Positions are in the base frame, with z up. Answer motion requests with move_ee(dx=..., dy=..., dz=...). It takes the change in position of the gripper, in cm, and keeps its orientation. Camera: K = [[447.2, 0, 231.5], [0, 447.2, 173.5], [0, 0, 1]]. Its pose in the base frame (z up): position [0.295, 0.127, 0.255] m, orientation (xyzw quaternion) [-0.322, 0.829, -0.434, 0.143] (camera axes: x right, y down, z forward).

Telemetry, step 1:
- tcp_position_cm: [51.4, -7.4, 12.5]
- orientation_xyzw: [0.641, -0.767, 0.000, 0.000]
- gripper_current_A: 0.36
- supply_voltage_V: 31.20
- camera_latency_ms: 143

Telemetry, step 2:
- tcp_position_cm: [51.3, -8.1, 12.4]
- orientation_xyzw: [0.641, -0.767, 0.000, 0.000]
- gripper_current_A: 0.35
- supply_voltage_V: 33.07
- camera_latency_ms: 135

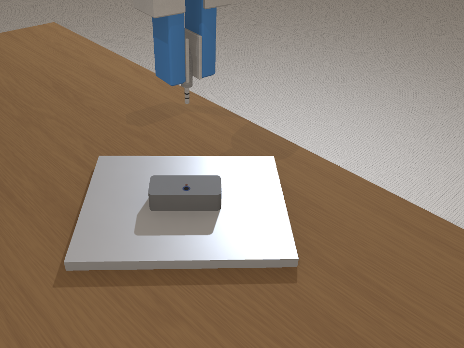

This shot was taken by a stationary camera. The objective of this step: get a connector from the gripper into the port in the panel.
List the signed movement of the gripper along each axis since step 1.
[-0.1, -0.7, -0.1]

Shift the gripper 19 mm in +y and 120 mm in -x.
move_ee(dx=-12.0, dy=1.9, dz=0.0)
